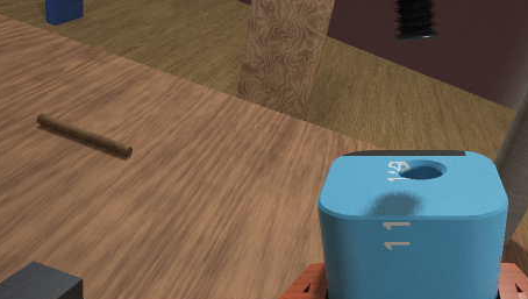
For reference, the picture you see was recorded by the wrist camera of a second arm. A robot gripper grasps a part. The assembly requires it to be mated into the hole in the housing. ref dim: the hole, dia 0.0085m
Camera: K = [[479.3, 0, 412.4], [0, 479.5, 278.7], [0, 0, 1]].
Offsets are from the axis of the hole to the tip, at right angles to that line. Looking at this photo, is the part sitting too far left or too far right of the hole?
It's sitting too far left.

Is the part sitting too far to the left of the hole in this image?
Yes

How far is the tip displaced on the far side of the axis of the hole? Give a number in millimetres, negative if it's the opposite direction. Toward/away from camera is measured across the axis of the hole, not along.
2.5

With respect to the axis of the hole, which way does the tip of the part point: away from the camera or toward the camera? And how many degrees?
toward, 6°

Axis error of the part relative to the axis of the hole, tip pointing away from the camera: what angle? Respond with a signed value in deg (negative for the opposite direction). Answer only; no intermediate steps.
-6
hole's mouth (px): (420, 169)
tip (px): (416, 38)
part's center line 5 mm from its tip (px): (415, 4)
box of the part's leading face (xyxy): [393, 37, 438, 39]
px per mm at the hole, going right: 5.2
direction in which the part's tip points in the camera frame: [0.04, 0.88, 0.48]
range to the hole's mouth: 9.5 cm
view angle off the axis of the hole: 69°
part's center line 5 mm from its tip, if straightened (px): (416, 4)
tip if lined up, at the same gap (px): (421, 40)
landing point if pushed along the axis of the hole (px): (415, 164)
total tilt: 6°
